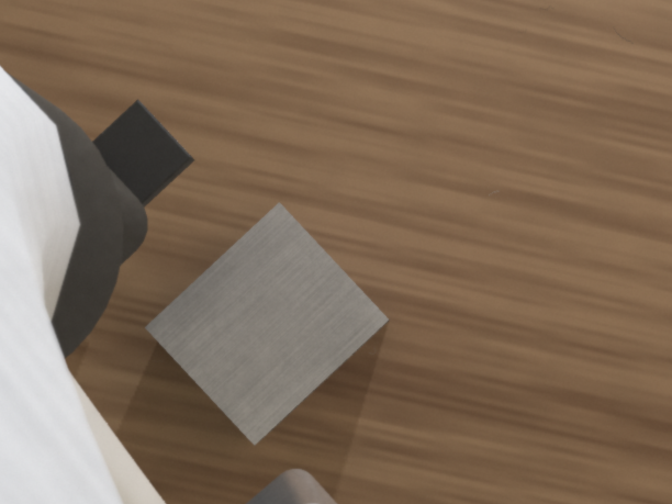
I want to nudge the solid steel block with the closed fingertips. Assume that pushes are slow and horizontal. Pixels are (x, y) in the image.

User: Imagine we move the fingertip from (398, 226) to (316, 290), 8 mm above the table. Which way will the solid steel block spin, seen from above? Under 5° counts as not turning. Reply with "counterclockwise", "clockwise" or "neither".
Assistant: neither

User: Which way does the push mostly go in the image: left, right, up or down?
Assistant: left
